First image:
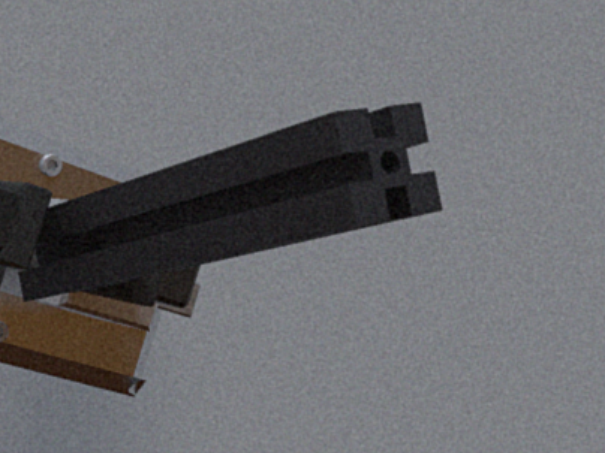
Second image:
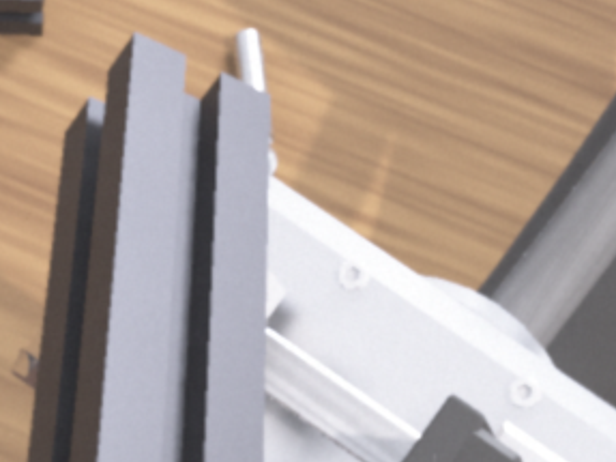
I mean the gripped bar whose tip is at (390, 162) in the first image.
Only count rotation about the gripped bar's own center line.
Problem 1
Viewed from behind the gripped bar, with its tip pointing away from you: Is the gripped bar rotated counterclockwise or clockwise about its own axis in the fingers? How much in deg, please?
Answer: 26° clockwise
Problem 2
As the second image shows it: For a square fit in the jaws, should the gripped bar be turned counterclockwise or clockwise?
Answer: counterclockwise
